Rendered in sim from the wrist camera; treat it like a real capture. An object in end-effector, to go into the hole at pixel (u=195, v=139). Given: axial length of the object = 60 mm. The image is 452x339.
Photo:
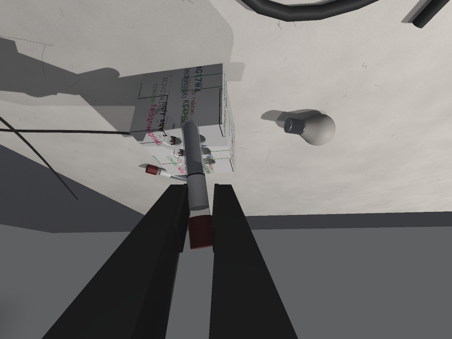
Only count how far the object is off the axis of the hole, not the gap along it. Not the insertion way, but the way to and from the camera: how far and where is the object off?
15.9 mm too close to the camera
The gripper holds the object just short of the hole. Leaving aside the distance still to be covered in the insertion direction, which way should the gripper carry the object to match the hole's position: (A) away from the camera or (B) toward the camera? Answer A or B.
A
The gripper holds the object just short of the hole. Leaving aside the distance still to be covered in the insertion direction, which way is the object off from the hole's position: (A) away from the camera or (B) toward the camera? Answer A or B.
B
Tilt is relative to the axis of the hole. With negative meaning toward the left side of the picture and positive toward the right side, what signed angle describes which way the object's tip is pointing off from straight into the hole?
-9°
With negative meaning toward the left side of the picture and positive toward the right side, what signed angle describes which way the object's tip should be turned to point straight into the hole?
+9°
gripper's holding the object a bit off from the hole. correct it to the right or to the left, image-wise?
to the right
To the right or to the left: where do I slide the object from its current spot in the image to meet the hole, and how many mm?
To the right, 4.0 mm
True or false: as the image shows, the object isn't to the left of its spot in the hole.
False
